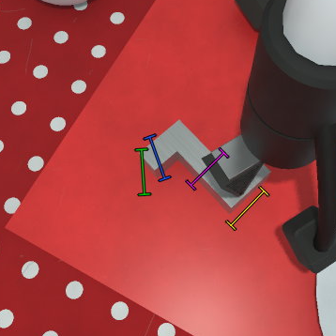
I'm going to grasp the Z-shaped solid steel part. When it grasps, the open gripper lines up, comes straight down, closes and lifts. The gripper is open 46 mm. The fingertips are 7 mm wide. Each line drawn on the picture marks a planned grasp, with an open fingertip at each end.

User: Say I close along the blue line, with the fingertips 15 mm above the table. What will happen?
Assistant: It swings in the fingers, since they grip too far from its center of mass.
